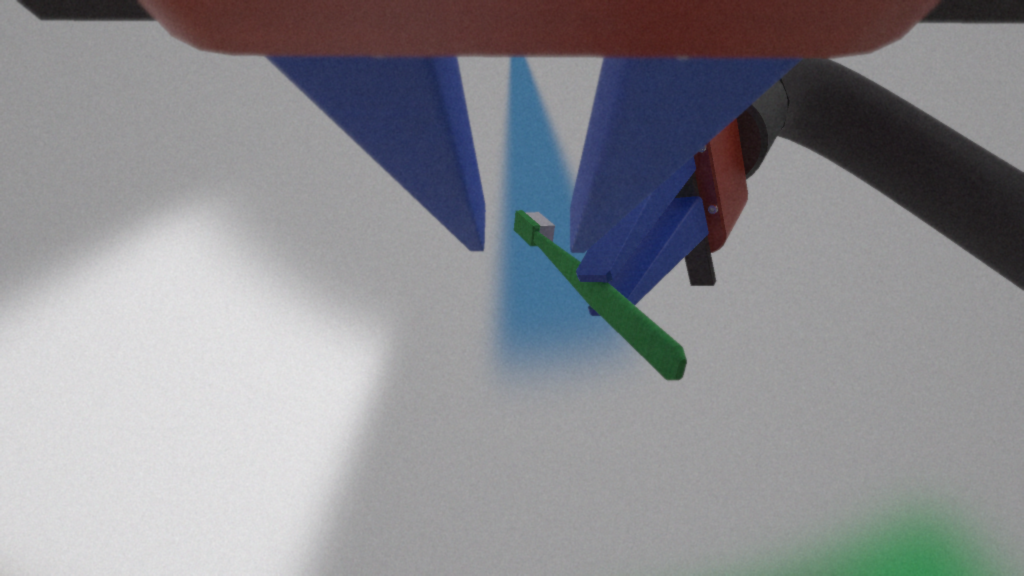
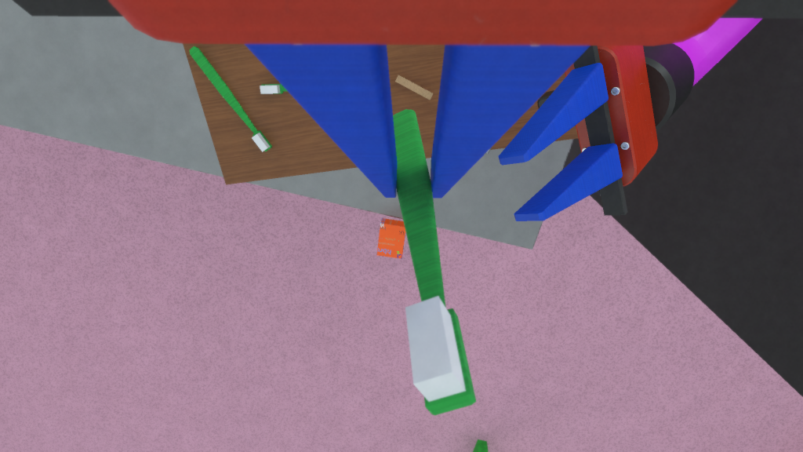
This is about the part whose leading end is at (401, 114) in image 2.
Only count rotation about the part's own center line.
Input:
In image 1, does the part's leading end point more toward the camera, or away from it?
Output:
toward

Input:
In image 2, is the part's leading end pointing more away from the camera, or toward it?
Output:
away

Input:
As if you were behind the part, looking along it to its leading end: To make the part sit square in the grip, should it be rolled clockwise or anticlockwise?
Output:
clockwise

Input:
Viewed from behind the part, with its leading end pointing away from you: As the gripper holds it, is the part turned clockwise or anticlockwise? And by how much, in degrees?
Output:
24° anticlockwise

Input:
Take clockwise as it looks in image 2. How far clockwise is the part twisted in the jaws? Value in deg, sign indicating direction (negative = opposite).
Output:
-24

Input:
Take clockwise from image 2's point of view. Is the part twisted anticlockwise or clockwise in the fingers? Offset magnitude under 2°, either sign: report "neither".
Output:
anticlockwise
